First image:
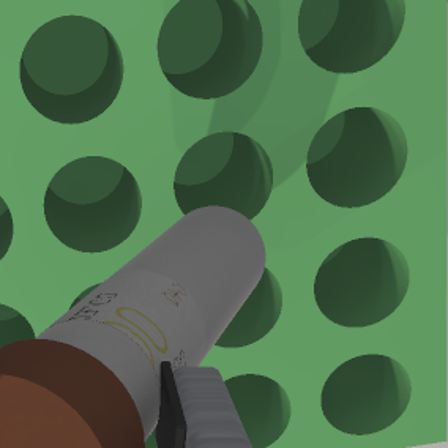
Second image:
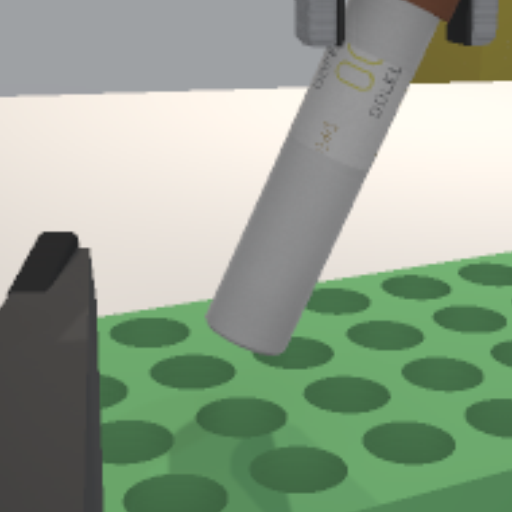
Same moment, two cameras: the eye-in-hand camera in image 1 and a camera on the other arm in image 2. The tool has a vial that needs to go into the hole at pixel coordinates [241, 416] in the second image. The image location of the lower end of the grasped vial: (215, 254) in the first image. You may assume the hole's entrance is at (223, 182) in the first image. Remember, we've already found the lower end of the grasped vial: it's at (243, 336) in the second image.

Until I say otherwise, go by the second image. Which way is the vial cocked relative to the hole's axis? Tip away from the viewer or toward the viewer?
toward

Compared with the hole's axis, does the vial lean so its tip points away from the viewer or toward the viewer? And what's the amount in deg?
6 degrees toward

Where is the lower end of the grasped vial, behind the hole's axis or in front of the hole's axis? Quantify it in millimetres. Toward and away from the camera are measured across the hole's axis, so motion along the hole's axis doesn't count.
11.5 mm behind

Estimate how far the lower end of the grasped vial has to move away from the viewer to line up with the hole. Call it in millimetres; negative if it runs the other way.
-11.5
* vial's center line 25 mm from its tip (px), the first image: (181, 291)
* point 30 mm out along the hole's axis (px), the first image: (254, 220)
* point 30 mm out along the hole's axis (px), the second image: (243, 292)
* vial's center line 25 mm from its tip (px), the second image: (288, 239)
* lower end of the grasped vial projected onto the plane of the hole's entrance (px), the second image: (242, 394)
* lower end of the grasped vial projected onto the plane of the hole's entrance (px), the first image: (203, 234)

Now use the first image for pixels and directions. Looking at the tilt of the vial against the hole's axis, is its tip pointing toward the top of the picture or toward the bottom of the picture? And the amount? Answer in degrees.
1 degree down
